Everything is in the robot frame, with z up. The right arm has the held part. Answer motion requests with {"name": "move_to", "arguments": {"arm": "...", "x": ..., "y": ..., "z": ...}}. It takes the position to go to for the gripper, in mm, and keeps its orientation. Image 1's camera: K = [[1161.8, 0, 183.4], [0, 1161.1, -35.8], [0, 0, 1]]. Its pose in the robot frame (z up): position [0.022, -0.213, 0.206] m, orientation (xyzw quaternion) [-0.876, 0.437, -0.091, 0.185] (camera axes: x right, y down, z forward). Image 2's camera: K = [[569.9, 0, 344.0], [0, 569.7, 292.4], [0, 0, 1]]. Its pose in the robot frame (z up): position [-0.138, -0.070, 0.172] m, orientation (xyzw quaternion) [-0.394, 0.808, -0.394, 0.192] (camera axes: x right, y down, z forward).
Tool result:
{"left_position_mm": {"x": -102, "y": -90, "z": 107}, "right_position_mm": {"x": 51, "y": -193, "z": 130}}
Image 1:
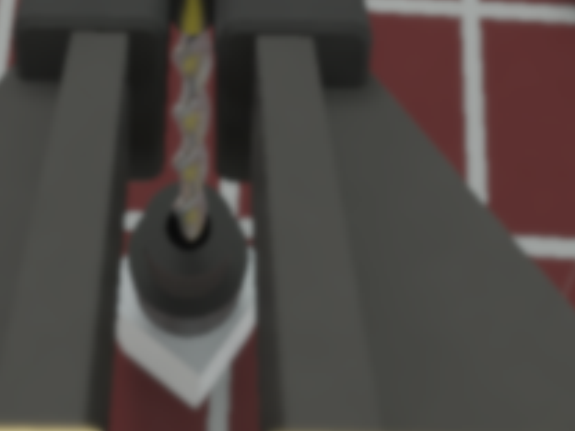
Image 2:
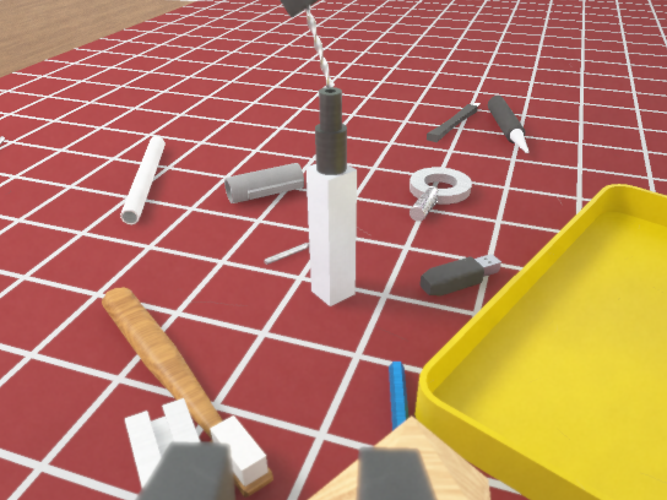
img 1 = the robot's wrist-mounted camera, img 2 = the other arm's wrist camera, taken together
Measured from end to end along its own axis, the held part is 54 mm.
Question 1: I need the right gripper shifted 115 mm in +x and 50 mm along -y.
{"name": "move_to", "arguments": {"arm": "right", "x": 166, "y": -243, "z": 130}}
